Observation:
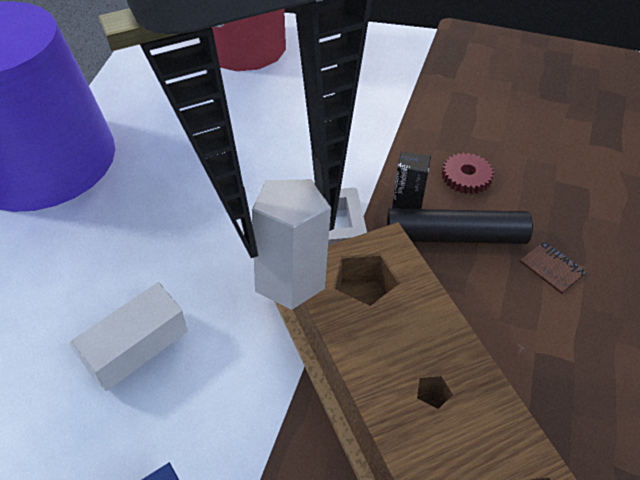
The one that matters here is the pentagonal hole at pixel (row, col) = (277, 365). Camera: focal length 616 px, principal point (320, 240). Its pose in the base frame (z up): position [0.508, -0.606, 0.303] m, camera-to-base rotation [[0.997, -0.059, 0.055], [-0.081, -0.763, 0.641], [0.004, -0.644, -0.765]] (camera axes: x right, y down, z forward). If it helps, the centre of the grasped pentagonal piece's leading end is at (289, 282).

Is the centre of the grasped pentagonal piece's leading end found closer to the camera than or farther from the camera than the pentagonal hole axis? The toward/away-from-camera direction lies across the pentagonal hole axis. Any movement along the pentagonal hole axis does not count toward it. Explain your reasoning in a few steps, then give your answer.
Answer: Tip at (289, 282), pentagonal hole at (365, 277)
Gap along the axis ≈ 20.1 mm
Pushed straight in, it lands at (290, 305)
Its miss has a component of 30.6 px closer to the camera
Scale that way ≈ 1.56 px/mm
Offset = 30.6 / 1.56 = 19.6 mm
=> closer
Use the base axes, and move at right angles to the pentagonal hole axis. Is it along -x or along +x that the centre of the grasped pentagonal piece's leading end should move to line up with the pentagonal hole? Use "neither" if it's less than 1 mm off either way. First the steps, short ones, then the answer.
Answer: Move right ≈ 38.8 mm, along [0.99, -0.11, 0.00]
Move farther from the camera ≈ 19.6 mm, along [0.11, 0.99, 0.00]
x: 38.8 × 0.99 + 19.6 × 0.11 = 40.6 mm
=> +x
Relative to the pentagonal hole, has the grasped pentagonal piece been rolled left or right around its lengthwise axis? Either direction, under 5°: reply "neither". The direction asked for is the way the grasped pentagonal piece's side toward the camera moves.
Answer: neither
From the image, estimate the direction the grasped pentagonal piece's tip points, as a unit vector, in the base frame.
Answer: [-0.05, -0.11, -0.99]
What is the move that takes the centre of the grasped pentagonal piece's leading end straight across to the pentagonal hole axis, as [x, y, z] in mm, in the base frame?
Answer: [40.7, 15.2, 0.0]
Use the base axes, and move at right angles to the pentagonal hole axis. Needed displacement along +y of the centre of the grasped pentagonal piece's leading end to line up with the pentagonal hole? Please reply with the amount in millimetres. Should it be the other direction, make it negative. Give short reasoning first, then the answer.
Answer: Move right ≈ 38.8 mm, along [0.99, -0.11, 0.00]
Move farther from the camera ≈ 19.6 mm, along [0.11, 0.99, 0.00]
y: 38.8 × -0.11 + 19.6 × 0.99 = 15.1 mm
=> +15.1
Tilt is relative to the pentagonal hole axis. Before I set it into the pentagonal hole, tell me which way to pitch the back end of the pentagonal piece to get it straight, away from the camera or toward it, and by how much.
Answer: Toward the camera by 7°
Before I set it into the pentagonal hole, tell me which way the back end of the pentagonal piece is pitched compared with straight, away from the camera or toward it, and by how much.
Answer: Away from the camera by 7°
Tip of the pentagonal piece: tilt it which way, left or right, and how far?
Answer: 2° to the right
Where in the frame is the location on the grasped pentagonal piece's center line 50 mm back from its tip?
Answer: (290, 204)
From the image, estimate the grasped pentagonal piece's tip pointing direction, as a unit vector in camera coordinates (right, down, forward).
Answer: [-0.05, 0.72, 0.69]
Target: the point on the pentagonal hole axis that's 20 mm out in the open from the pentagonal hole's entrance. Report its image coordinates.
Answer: (367, 253)
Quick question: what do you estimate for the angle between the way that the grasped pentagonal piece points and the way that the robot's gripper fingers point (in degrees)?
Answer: 7°
